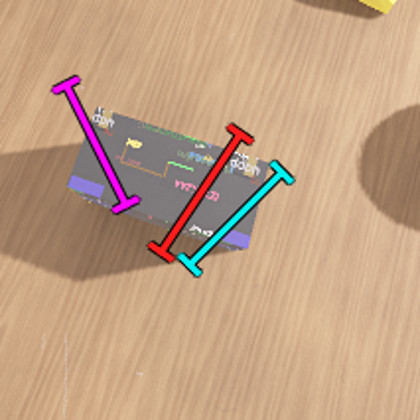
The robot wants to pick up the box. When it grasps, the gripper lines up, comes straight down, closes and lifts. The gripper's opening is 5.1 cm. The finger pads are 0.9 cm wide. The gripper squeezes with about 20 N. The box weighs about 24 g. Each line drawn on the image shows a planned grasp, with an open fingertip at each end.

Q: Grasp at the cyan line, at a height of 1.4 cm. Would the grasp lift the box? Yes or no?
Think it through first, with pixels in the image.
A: Open fingertips: (189, 264) and (281, 172)
Way in: clear.
The fingers overlap it by 4.0 cm from their tips.
They meet a corner or a slope.
That's too steep for friction to hold.
Answer: No
